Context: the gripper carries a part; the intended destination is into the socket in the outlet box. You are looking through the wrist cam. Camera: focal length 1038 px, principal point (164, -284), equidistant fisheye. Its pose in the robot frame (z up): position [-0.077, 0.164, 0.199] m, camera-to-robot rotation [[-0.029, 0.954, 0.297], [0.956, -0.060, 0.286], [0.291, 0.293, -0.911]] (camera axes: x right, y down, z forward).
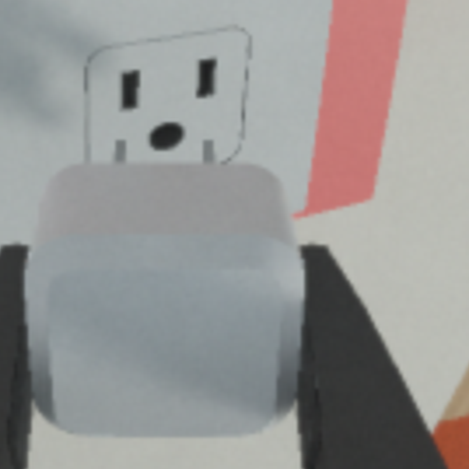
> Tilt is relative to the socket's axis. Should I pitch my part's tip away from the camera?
No.

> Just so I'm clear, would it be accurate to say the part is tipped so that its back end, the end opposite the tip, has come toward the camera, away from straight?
Yes

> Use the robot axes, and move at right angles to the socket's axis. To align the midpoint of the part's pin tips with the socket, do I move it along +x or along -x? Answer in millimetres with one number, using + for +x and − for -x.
-2

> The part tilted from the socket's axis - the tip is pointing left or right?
Right

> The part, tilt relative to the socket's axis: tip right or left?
Right

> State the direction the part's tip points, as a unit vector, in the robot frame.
[0.24, 0.29, -0.93]

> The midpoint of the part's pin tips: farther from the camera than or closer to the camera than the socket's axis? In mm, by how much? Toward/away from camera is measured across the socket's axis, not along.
0 mm

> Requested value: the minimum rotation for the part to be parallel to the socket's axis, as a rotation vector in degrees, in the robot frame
[-17, 14, 0]

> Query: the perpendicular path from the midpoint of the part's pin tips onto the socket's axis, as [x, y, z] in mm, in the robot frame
[-2.3, 5.1, 0.0]

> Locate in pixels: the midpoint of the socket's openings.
(167, 109)

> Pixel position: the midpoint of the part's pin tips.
(164, 187)

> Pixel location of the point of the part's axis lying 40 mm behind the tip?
(164, 349)

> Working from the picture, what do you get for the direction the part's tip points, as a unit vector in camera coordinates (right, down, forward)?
[0.00, -0.06, 1.00]

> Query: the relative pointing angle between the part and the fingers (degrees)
18°

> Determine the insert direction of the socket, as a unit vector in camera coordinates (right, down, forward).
[-0.29, -0.29, 0.91]

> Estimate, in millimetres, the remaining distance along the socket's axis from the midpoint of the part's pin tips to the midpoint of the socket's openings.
15 mm

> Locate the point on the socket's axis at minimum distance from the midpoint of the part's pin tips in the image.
(198, 170)

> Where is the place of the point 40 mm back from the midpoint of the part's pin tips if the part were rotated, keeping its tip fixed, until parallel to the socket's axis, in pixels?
(260, 390)

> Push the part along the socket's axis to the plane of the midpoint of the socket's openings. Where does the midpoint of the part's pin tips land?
(136, 125)
